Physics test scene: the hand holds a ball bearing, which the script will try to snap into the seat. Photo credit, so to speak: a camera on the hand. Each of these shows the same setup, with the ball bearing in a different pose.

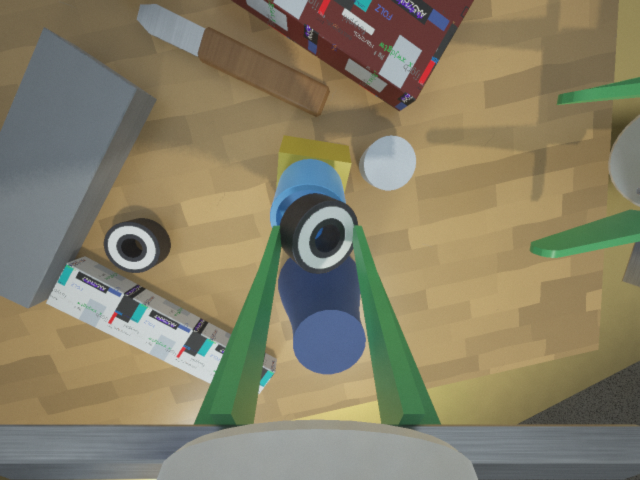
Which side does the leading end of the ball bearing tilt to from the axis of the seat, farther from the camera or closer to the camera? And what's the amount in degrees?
Farther, 14°
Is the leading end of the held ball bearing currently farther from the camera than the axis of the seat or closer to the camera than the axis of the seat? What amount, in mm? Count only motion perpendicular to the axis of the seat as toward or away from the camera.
Closer, 3.2 mm
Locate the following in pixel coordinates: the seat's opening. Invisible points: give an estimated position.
(309, 220)

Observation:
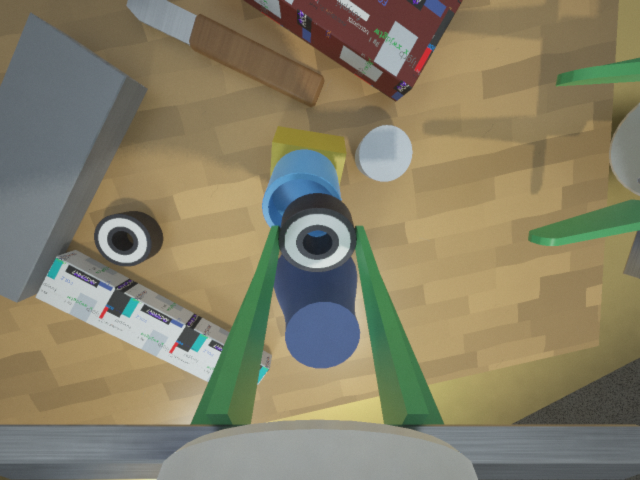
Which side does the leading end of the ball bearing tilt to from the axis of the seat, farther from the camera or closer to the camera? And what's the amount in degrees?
Farther, 2°
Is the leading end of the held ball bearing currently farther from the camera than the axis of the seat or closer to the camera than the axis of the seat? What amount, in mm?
Farther, 1.2 mm
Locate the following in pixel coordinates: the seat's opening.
(302, 211)

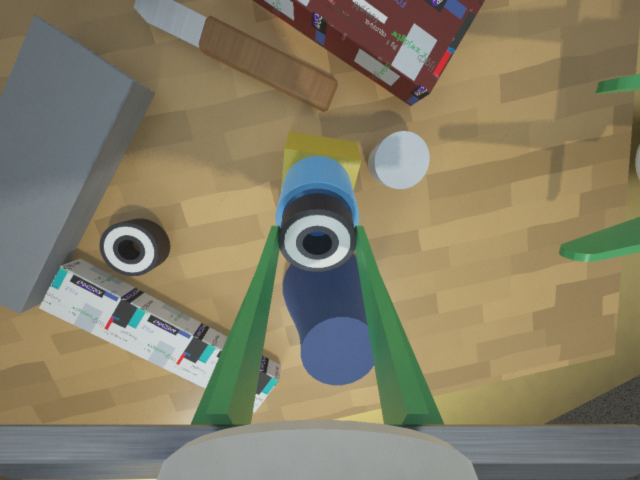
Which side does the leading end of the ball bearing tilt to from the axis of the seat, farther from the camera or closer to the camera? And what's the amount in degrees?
0°
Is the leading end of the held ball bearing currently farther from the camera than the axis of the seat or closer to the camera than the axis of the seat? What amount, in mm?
0.0 mm
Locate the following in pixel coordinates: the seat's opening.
(317, 220)

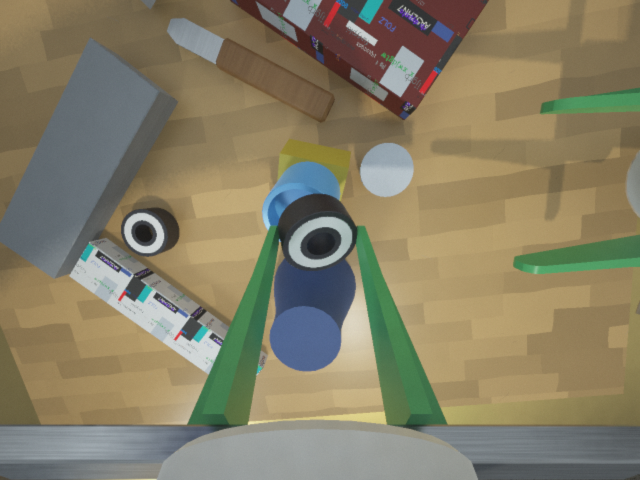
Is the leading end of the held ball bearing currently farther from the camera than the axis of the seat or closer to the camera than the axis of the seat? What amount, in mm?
Closer, 8.8 mm
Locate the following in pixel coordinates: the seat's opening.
(298, 218)

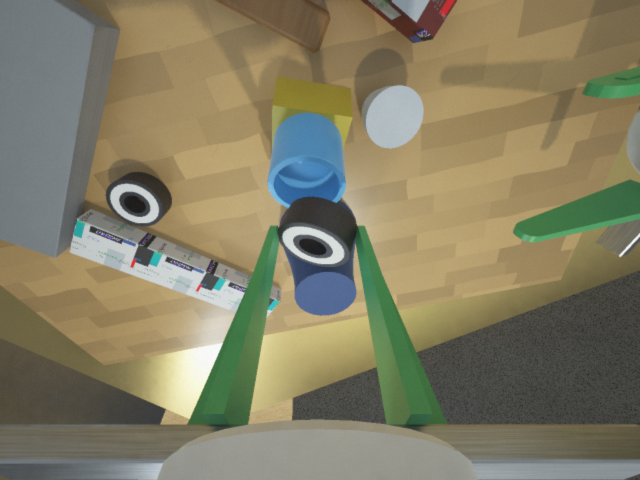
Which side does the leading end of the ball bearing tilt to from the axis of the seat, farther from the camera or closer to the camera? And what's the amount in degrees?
0°
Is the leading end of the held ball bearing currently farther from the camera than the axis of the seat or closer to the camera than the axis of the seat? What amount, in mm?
Closer, 0.7 mm
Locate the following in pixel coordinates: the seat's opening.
(306, 187)

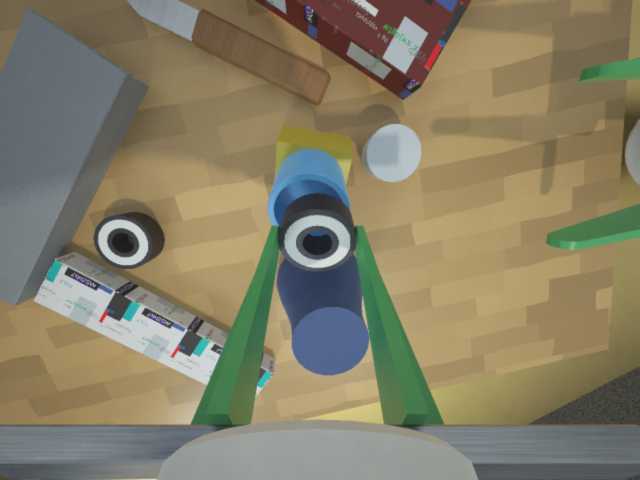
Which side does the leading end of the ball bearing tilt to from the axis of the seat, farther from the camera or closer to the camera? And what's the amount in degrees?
0°
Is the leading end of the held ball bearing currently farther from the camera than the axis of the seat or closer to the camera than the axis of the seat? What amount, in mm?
Farther, 2.8 mm
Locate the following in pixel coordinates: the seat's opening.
(308, 212)

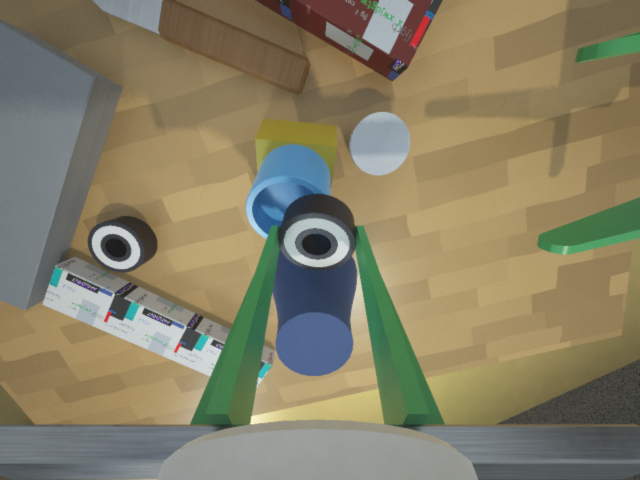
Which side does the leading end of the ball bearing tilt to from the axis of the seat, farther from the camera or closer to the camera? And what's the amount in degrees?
0°
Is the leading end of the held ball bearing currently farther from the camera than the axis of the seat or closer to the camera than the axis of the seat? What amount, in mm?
Farther, 1.9 mm
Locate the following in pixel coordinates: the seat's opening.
(288, 214)

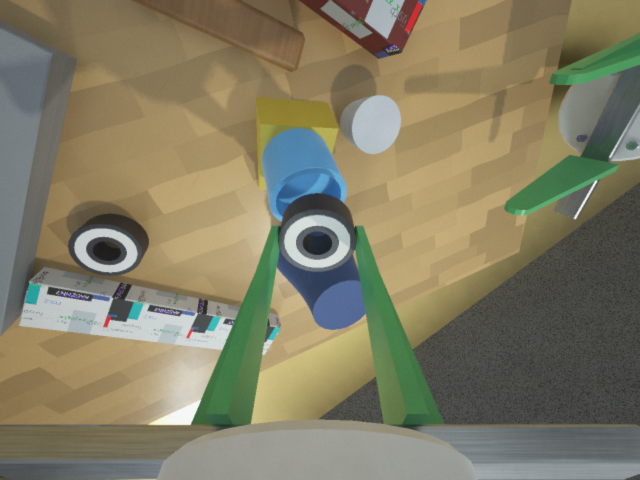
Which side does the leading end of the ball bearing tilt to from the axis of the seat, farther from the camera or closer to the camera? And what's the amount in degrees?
Farther, 19°
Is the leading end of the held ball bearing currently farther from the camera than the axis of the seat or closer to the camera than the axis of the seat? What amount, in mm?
0.0 mm
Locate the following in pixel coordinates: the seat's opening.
(309, 200)
